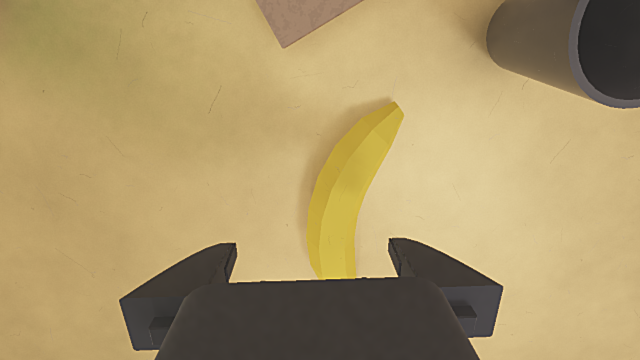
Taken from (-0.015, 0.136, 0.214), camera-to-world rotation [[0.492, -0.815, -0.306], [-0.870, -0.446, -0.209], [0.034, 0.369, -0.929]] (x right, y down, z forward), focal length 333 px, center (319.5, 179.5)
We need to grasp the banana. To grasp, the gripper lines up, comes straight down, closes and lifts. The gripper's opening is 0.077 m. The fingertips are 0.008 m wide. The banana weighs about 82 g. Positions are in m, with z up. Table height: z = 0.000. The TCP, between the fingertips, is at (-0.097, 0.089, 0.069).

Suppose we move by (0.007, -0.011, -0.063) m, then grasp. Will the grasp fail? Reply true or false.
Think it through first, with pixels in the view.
Open fingertips: (275, 196) and (387, 193)
Their height above the table: 0.006 m
Way in: clear.
The fingers overlap it by 0.023 m from their tips.
Width at the pads: 0.036 m
Once gripped, the pads press on it about 15° from head-on.
Weight: about 82 g
Center of mass: (342, 212), 0.011 m horizontally from the middle of where it's gripped
The pads can hold that.
Answer: false
